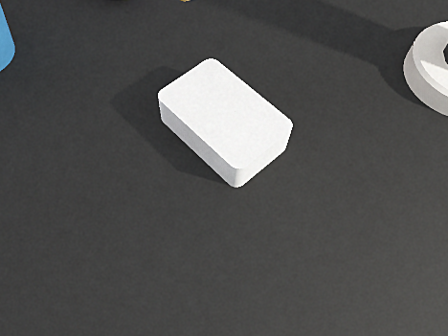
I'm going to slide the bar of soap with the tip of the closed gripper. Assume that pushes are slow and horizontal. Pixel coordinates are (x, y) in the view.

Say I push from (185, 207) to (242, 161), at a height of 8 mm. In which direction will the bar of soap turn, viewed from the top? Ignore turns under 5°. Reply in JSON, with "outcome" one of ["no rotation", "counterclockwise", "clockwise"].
{"outcome": "counterclockwise"}
